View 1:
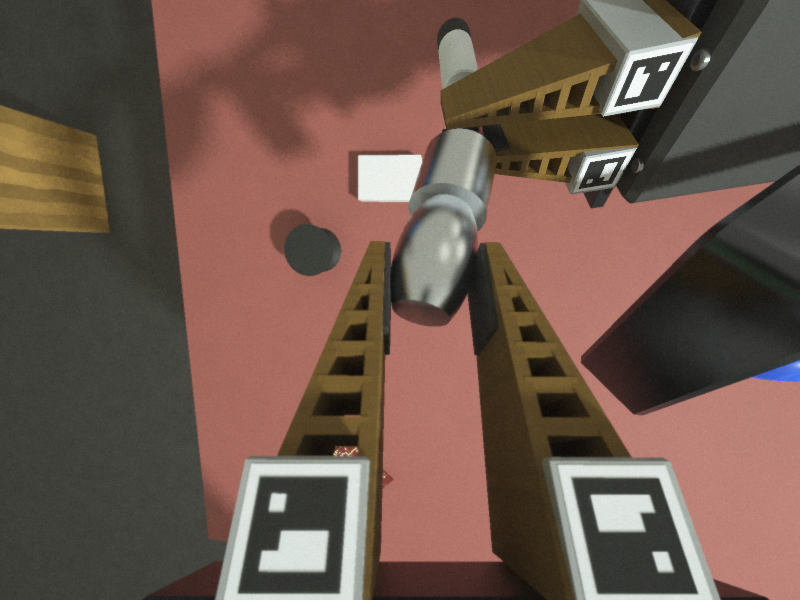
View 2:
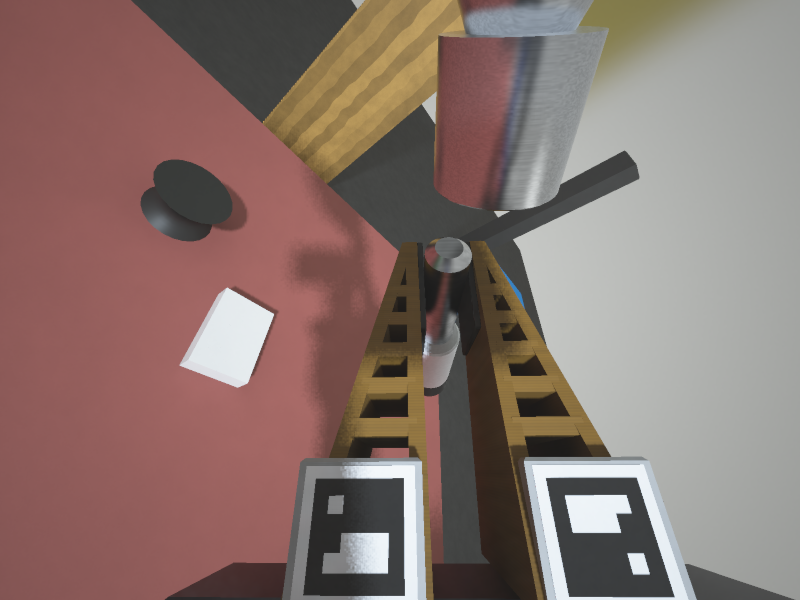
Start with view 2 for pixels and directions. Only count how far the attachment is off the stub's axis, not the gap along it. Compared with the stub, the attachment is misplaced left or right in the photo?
Right
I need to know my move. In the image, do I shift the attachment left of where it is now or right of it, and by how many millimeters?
Left of it, 5.6 mm
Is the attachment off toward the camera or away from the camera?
away from the camera
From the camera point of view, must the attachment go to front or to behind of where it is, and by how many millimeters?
To front, 6.9 mm
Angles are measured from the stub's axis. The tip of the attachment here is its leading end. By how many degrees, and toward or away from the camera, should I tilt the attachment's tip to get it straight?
14.3 degrees, away from the camera.
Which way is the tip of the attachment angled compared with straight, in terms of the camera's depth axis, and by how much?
Toward the camera, 14.3°
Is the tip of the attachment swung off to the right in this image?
Yes.
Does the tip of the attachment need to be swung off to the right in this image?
No.
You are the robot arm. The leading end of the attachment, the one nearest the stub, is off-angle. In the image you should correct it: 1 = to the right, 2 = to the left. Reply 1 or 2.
2
